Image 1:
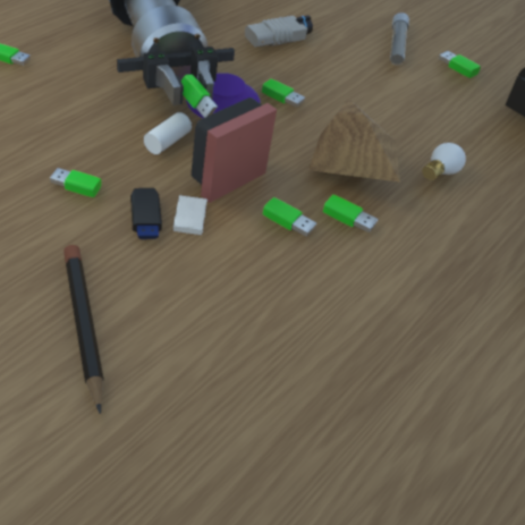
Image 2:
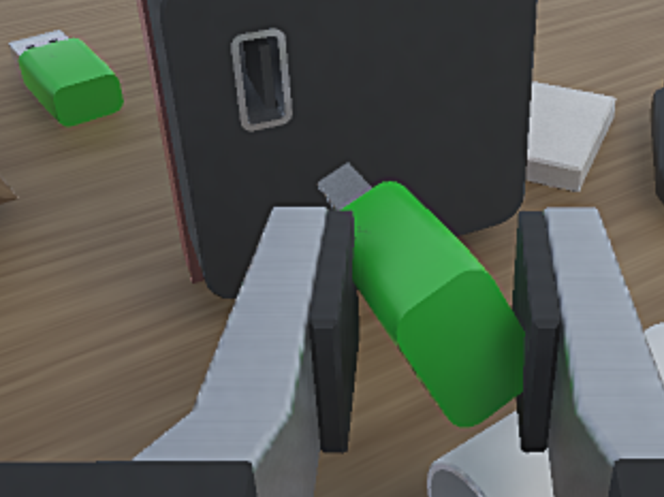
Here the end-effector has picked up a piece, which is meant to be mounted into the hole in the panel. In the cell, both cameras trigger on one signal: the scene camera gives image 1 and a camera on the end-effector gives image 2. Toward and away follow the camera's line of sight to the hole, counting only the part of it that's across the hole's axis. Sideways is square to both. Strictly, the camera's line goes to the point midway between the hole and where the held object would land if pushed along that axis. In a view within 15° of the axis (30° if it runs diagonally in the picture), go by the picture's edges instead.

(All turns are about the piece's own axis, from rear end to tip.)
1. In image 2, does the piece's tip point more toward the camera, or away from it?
away
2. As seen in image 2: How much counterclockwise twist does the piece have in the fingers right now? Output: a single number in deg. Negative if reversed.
29
